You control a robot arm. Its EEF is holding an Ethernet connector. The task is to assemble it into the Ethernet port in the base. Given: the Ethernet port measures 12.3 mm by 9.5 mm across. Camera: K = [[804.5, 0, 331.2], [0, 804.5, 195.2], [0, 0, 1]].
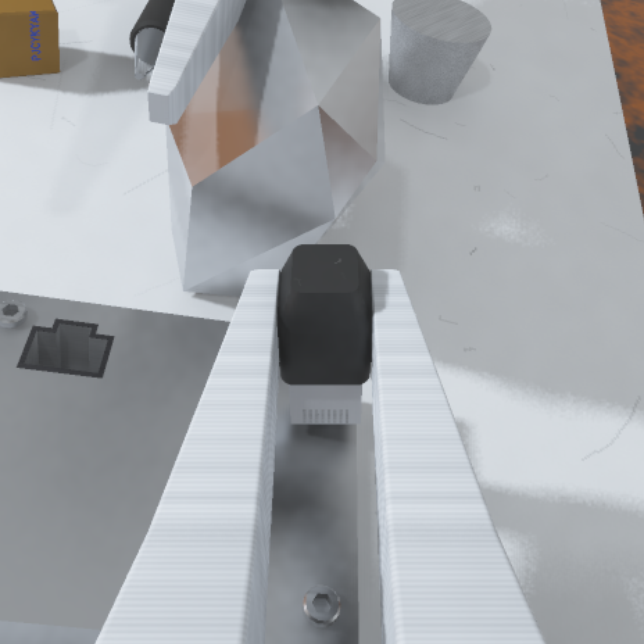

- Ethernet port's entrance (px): (66, 351)
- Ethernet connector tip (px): (325, 408)
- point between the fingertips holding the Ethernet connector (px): (325, 286)
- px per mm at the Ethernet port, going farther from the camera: 4.8
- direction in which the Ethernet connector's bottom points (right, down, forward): [0.00, 0.77, 0.64]
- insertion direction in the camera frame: [-0.18, 0.76, 0.63]
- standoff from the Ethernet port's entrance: 2.9 mm
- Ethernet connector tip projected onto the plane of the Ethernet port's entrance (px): (322, 418)

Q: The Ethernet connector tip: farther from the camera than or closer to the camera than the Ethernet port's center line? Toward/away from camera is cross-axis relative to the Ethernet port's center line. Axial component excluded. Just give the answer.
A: closer

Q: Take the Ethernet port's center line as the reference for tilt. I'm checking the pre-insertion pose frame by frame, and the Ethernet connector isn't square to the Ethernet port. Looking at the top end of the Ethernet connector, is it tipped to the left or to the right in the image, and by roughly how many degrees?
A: To the left, about 11°

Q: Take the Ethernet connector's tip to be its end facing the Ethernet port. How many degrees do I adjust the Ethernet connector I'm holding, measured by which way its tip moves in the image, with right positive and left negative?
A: -11°

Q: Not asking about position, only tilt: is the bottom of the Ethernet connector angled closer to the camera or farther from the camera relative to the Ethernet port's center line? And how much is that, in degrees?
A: closer, 1°
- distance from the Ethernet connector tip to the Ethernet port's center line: 45.5 mm
